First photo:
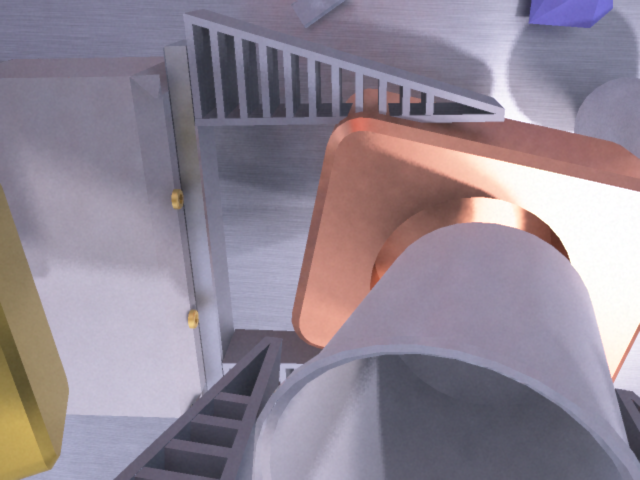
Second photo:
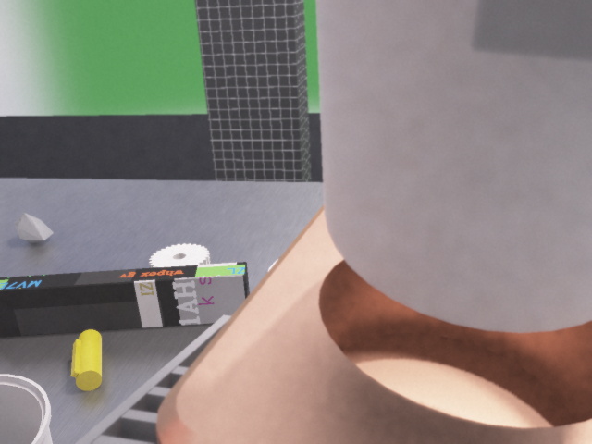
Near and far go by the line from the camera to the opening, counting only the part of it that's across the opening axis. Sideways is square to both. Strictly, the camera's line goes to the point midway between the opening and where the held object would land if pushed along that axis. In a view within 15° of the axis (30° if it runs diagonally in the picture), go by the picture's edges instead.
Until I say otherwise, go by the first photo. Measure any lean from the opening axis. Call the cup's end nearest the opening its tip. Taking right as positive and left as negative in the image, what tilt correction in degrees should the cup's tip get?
-13°
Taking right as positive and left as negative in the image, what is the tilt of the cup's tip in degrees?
13°
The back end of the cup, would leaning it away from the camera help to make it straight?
Yes
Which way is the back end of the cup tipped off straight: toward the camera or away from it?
The back end is tipped toward the camera.
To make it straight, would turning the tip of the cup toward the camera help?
Yes
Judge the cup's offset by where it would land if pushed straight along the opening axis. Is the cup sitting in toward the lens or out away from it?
in
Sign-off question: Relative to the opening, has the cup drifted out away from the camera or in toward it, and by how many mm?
In toward the camera, 2 mm
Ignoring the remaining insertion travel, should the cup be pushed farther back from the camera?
Yes.
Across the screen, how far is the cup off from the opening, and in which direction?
1 mm to the right
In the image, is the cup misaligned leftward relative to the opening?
No
